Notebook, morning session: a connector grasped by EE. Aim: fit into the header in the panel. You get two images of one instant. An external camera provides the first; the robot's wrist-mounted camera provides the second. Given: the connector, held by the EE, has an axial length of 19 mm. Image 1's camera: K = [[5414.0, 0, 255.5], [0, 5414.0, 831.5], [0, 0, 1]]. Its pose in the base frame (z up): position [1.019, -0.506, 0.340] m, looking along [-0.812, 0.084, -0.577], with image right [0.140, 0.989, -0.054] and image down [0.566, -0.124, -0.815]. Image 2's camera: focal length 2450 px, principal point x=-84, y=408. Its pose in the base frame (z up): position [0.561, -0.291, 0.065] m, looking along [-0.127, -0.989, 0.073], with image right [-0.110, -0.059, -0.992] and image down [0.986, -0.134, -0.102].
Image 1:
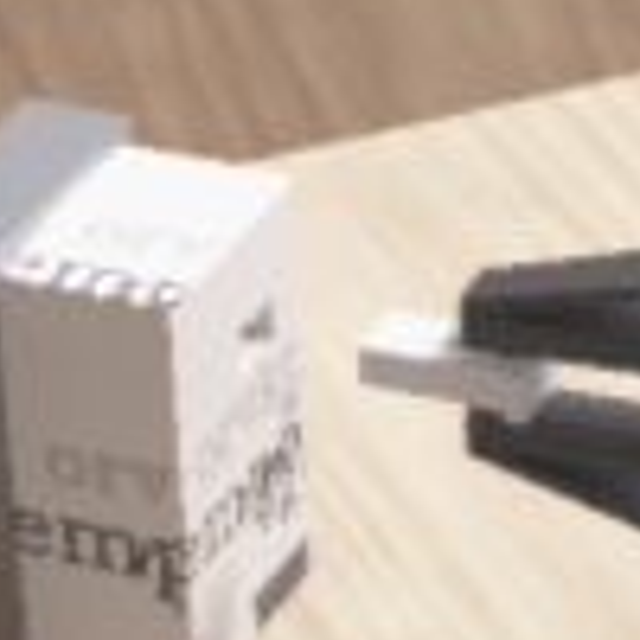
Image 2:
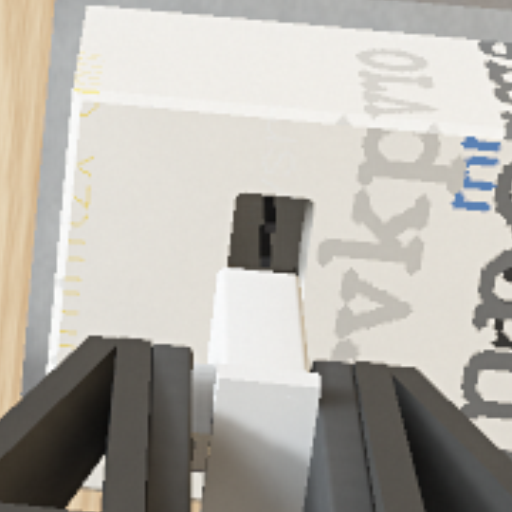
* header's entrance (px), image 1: x=256, y=337
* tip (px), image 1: x=372, y=347
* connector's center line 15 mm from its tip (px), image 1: x=506, y=372
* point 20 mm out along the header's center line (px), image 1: x=430, y=370
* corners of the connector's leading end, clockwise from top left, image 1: x=386, y=308, x=387, y=350, x=357, y=387, x=356, y=345
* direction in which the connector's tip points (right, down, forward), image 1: [-0.91, -0.20, 0.36]
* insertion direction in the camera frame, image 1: [-0.90, -0.21, 0.38]
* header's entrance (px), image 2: x=268, y=253
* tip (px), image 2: x=252, y=329
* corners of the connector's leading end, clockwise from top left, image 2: x=218, y=265, x=300, y=273, x=284, y=392, x=204, y=384
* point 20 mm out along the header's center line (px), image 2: x=274, y=379
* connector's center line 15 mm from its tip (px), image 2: x=257, y=431
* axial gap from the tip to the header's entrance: 13.3 mm
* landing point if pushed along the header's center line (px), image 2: x=249, y=249
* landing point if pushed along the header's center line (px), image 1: x=256, y=325
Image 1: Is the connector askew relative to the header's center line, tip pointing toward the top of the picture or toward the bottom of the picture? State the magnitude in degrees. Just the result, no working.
0°
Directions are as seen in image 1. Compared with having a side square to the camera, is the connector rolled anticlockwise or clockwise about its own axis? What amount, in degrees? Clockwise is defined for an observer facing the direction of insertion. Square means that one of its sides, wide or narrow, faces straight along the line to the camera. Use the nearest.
Unclear from this view: somewhere between 16° anticlockwise and 55° anticlockwise. I'd look again from closer, or from another side.
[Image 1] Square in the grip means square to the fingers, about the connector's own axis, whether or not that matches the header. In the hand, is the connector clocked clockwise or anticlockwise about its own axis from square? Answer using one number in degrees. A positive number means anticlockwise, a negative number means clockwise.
0
